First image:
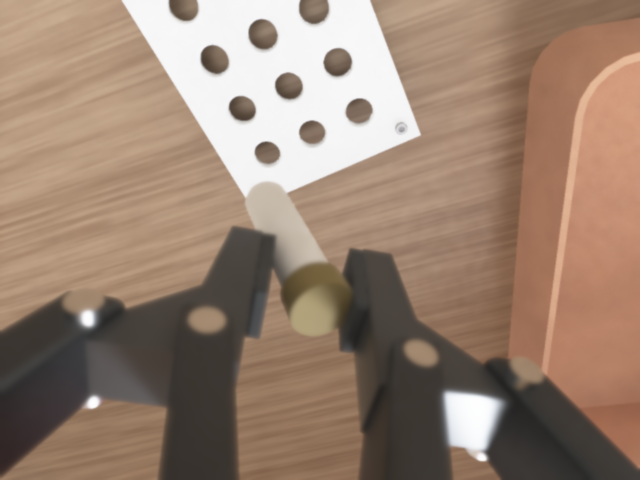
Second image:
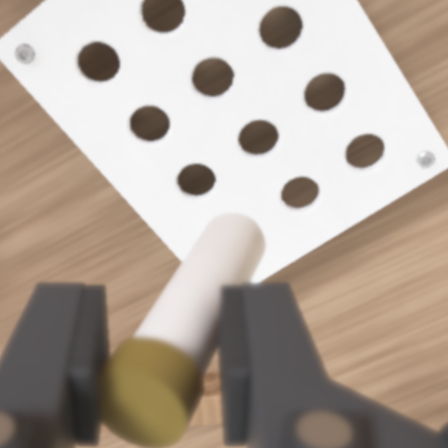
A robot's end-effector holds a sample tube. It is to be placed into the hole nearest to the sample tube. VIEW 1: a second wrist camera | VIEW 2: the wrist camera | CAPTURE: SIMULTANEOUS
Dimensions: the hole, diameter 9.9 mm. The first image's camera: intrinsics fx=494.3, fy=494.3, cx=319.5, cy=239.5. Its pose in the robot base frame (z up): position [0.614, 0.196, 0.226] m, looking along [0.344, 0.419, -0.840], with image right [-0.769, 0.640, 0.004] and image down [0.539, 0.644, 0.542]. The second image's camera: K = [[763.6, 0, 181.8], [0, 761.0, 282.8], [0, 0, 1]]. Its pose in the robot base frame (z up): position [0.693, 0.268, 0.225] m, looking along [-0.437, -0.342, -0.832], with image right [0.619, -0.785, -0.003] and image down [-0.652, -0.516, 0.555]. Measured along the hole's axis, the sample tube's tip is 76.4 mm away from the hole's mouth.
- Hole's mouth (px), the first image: [288, 87]
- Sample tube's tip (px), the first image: [265, 198]
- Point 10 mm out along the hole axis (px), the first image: [287, 95]
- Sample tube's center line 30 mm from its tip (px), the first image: [309, 283]
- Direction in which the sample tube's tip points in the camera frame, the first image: [-0.34, -0.55, 0.76]
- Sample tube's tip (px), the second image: [236, 237]
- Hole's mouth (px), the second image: [213, 79]
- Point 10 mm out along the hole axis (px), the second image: [214, 94]
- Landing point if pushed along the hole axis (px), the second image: [217, 67]
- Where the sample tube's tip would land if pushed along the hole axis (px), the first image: [284, 94]
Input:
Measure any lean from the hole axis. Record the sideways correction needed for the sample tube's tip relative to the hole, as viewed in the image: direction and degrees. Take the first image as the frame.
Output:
Right, 20°
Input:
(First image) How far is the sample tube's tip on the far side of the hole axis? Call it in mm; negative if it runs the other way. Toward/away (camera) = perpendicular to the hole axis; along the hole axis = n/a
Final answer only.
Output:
2.7
